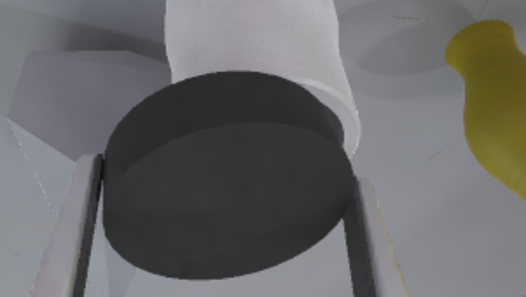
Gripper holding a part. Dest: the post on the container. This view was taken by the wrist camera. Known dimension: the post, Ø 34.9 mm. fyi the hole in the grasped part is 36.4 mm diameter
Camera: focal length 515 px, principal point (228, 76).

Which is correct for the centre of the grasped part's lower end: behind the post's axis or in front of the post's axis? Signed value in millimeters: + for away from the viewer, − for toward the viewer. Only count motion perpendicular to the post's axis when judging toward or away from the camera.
-1.3
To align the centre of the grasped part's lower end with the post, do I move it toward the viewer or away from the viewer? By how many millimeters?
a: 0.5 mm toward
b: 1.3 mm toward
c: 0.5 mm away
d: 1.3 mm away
d
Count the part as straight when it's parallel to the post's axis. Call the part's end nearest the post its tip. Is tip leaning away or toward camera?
away
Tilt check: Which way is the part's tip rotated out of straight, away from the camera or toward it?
The tip is rotated 3° away from the camera.
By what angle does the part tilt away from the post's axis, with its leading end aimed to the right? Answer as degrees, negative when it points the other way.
-7
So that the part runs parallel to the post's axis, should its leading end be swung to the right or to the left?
Right
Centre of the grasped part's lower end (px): (221, 158)
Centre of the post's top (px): (265, 147)
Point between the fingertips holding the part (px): (228, 173)
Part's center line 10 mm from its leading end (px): (231, 205)
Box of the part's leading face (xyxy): [104, 69, 331, 226]
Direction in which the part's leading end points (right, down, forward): [-0.17, -0.64, 0.75]
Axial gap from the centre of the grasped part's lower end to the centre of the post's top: 2.7 mm
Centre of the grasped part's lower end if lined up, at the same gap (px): (267, 159)
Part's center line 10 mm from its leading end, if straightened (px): (223, 207)
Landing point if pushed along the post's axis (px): (220, 146)
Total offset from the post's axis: 8.3 mm
